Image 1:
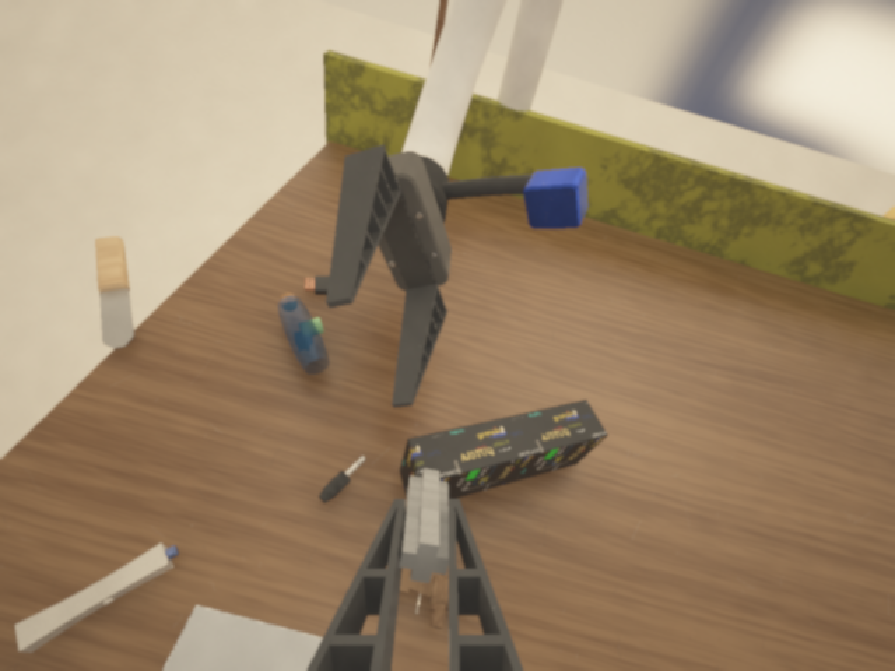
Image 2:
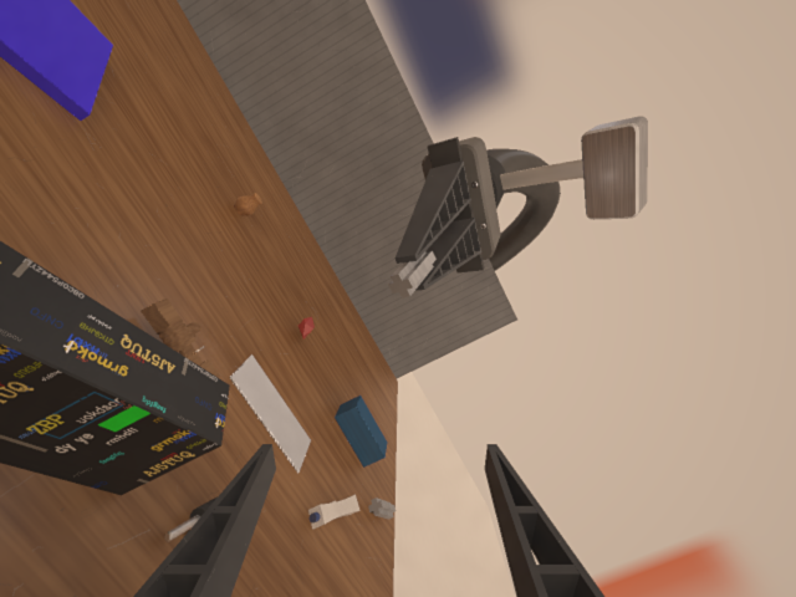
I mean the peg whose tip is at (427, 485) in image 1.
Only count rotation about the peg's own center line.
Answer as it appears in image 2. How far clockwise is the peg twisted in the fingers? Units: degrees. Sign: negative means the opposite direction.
-13
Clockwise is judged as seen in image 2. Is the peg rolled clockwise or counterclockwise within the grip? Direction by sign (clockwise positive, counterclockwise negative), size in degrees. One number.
-13
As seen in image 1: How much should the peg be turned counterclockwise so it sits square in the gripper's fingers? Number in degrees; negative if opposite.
+13
